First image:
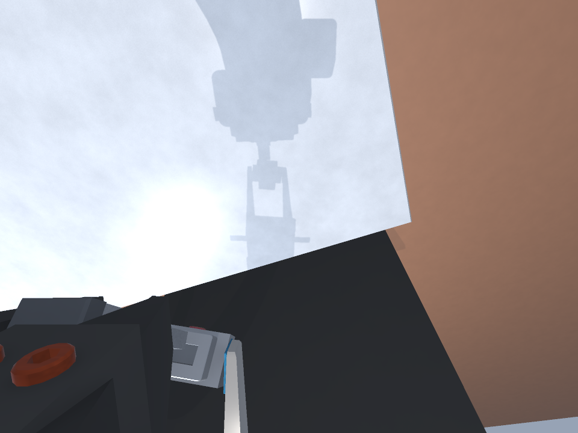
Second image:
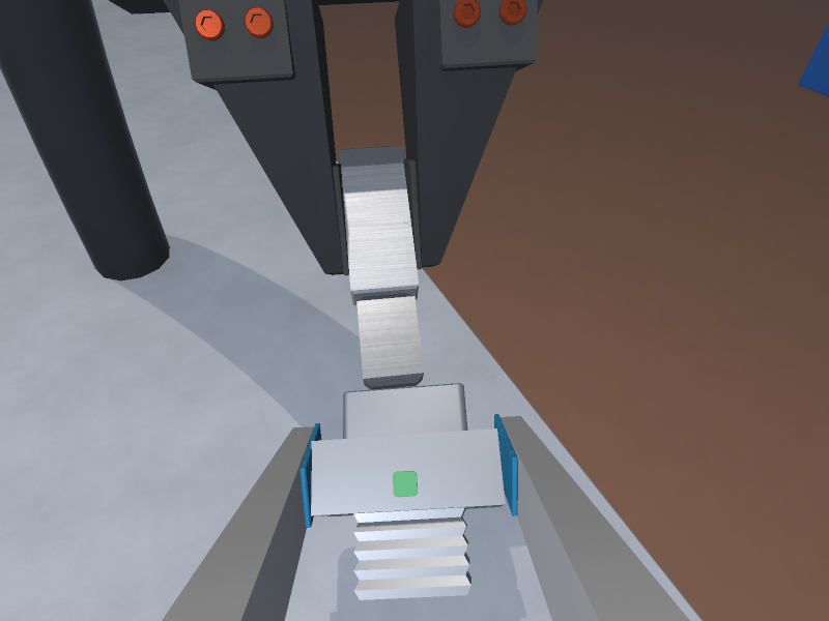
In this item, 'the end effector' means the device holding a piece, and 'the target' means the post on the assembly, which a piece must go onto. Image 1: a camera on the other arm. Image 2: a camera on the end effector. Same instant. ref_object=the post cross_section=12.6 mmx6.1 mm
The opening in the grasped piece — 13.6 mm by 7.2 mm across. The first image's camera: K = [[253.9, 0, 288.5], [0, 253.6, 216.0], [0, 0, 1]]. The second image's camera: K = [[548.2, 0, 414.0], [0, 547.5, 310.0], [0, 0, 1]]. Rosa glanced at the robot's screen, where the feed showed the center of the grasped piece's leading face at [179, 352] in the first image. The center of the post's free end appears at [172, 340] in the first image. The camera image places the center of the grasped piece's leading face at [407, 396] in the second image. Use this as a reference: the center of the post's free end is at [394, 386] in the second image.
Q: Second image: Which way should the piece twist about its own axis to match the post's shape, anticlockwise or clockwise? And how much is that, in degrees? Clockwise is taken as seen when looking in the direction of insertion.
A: 8° clockwise

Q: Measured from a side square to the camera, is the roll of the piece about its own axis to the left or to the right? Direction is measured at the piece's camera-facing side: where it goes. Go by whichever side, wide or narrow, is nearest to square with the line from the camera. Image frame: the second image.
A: Left

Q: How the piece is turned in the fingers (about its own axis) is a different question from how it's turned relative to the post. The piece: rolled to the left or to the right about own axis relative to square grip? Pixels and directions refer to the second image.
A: Left

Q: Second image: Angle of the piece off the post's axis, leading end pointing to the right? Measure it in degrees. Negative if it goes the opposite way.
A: 3

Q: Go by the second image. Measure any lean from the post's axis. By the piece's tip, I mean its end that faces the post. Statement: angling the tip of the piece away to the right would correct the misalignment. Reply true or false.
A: false

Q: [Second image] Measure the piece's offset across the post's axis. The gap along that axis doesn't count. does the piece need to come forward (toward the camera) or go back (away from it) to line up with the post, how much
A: back, 4.0 mm

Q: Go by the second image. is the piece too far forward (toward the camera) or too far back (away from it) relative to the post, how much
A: too far forward, 4.0 mm

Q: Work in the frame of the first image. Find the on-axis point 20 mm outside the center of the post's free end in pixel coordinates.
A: [191, 343]

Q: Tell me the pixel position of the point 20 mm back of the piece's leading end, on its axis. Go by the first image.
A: [194, 354]

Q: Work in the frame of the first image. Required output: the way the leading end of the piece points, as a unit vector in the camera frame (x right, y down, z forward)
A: [0.02, -0.50, -0.86]

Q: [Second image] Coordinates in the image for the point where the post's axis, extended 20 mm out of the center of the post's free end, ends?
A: [404, 485]

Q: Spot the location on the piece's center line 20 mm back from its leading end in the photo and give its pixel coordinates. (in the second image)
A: [412, 501]

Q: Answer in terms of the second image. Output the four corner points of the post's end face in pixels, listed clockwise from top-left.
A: [371, 386], [417, 382], [416, 385], [371, 390]

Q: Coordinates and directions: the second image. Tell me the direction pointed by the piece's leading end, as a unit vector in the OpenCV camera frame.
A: [-0.05, -0.93, 0.36]

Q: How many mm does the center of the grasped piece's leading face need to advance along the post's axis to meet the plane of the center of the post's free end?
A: 3.2 mm

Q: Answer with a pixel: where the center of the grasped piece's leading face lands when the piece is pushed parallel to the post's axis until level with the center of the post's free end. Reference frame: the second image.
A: [405, 380]

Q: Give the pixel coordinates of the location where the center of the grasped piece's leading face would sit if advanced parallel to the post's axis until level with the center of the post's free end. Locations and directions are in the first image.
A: [175, 352]

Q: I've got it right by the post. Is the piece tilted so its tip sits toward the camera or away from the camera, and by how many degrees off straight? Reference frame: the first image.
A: Tip toward the camera, 3°

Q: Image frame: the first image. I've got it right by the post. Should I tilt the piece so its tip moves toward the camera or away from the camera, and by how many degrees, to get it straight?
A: Tip away from the camera, 3°
